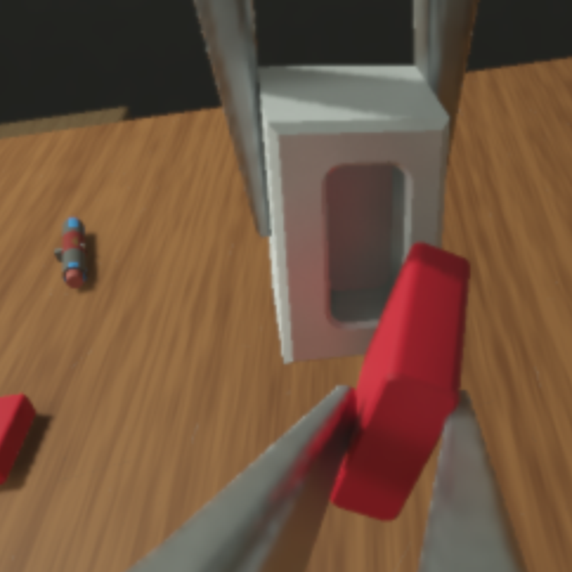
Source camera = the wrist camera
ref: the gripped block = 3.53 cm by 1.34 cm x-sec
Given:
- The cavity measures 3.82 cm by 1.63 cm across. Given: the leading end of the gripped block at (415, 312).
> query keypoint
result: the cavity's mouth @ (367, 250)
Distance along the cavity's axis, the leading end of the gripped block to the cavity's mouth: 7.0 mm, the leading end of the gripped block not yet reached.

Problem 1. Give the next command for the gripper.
Tilt the gripped block's tail end 17 deg right and 5 deg farther from the camera, pivoting on its leading end. Turn it 18 deg counterclockwise, as seen from its tail end. Shift the gripped block 5 mm left and 15 mm closer to the camera. Then guide it straight in.
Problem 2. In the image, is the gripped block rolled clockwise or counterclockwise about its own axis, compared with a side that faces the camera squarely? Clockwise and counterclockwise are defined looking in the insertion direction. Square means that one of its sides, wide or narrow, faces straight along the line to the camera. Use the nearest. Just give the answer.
Clockwise
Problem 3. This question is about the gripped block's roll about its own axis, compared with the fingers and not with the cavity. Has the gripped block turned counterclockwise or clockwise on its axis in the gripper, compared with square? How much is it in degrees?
Clockwise, 22 deg
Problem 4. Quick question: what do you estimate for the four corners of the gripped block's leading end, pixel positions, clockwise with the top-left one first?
(416, 240), (470, 261), (415, 376), (366, 359)
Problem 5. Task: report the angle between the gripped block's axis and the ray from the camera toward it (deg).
35 deg
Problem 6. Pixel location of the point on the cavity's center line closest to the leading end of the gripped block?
(372, 267)
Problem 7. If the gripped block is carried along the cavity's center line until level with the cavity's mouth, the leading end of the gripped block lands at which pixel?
(409, 295)
